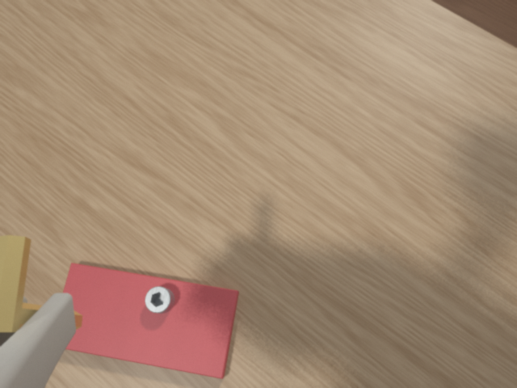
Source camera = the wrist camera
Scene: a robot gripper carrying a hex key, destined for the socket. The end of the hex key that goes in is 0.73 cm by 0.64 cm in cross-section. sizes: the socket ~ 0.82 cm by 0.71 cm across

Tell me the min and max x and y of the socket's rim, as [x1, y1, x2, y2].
[150, 292, 164, 306]

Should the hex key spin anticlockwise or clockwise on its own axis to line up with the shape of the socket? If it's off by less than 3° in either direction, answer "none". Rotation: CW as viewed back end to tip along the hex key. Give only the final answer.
Clockwise

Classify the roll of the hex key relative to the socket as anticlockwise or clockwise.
Anticlockwise

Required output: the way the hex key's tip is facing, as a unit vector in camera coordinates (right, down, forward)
[-0.08, 0.29, 0.95]

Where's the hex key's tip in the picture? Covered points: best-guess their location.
(73,321)

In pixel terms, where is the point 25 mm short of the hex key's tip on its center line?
(46,319)

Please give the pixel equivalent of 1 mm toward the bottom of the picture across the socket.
1.9

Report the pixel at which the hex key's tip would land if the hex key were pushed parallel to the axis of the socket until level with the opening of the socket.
(146,323)

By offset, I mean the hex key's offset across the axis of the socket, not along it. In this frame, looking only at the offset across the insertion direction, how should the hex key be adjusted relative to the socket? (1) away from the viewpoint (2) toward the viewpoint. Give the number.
2

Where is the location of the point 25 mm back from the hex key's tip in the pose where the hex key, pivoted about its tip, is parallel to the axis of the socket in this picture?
(33,320)

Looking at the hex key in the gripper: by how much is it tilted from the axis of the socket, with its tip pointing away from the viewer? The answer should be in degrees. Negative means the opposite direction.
9

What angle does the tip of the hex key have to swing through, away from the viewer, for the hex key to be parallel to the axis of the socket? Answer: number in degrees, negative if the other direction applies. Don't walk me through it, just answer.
-9

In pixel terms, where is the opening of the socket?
(157,299)

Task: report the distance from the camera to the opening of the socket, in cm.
25.2 cm
